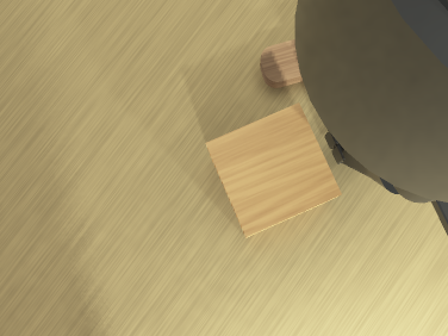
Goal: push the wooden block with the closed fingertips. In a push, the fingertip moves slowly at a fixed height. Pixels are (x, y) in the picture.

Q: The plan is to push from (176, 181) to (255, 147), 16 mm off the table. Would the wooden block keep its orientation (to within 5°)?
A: No
